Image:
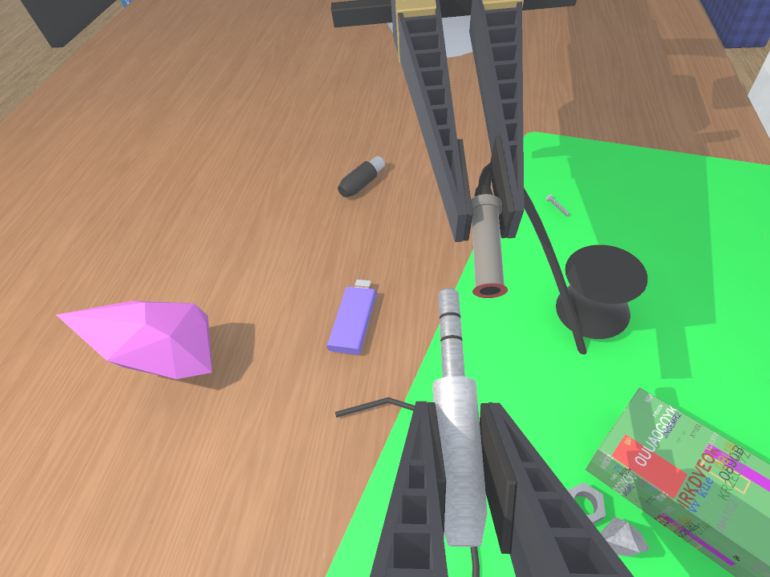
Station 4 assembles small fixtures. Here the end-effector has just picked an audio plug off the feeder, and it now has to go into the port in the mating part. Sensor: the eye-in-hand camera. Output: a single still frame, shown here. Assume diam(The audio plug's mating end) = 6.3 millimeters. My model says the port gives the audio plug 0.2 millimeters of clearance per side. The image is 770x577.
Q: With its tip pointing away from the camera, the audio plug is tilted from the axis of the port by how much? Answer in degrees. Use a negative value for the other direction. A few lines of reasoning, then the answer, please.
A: Tip at (448, 291)
50 mm back along its center line: (458, 457)
If it were straight, that would be at (452, 460)
The difference has a component of 2.1 px toward the camera
At about 0.48 px/mm, that's 2.1 / 0.48 = 4.4 mm
Its tail end leans asin(4.4 / 50) = 5° that way, so its tip points away from the camera
Answer: 5
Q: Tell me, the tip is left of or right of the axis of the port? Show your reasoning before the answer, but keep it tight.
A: Tip at (448, 291), port at (490, 290)
Gap along the axis ≈ 4.6 mm
Pushed straight in, it lands at (447, 278)
Its miss has a component of 41.4 px left
Scale that way ≈ 3.14 px/mm
Offset = 41.4 / 3.14 = 13.2 mm
Answer: Left
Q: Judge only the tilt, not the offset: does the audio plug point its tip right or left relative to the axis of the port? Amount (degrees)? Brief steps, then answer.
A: Tip at (448, 291)
50 mm back along its center line: (458, 457)
If it were straight, that would be at (452, 460)
The difference has a component of 6.9 px right
At about 3.84 px/mm, that's 6.9 / 3.84 = 1.8 mm
Its tail end leans asin(1.8 / 50) = 2° that way, so its tip points left
Answer: 2° left
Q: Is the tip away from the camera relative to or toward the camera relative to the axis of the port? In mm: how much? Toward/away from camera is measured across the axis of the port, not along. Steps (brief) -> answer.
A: Tip at (448, 291), port at (490, 290)
Gap along the axis ≈ 4.6 mm
Pushed straight in, it lands at (447, 278)
Its miss has a component of 14.5 px toward the camera
Scale that way ≈ 1.35 px/mm
Offset = 14.5 / 1.35 = 10.7 mm
Answer: 10.7 mm toward
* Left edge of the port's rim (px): (479, 291)
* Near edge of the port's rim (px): (490, 286)
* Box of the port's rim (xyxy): [479, 286, 500, 295]
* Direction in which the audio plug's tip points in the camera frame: [0.01, -0.86, 0.51]
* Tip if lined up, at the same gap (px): (490, 303)
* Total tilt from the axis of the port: 5°
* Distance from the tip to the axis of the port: 17.0 mm
